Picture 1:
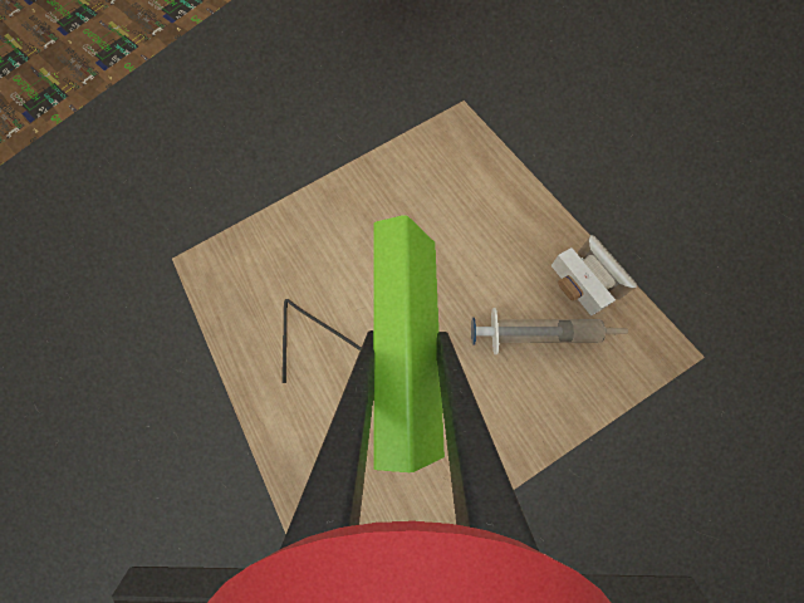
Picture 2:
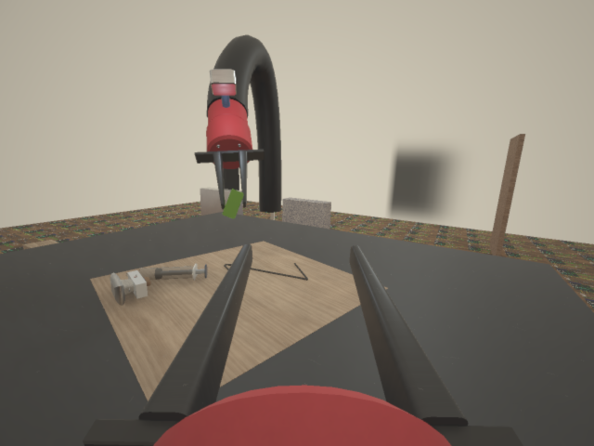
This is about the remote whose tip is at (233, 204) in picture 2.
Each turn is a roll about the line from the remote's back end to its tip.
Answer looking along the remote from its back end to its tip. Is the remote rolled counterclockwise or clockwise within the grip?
Counterclockwise
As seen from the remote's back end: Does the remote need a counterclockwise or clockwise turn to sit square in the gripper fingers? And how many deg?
26° clockwise
